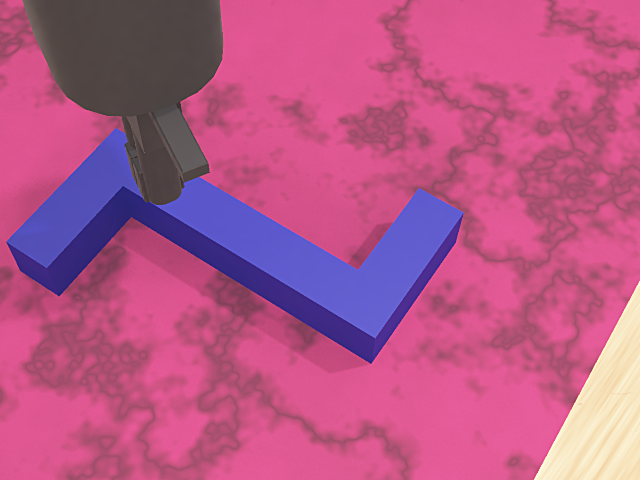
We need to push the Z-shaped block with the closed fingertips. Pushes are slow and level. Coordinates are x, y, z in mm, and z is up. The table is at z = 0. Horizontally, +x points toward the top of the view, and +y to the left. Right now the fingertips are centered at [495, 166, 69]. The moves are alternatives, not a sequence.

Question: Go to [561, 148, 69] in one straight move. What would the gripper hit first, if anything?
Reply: Nothing

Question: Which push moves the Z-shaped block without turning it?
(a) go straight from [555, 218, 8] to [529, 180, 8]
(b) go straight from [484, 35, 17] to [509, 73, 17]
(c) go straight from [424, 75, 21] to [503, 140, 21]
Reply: (a)

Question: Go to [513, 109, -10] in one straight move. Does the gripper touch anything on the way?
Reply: Yes.

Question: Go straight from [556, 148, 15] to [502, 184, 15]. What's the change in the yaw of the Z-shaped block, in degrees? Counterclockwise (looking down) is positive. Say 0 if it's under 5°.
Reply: 26

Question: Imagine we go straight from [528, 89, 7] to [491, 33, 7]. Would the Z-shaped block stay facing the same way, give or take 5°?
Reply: No

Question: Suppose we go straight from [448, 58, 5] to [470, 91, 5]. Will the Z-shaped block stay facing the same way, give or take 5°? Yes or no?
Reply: Yes

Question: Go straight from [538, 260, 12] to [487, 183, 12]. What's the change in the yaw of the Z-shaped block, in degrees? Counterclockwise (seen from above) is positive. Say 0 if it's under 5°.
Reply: 16

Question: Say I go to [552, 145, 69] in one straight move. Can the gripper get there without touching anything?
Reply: Yes.

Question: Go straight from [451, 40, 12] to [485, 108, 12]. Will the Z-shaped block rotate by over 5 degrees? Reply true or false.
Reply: false
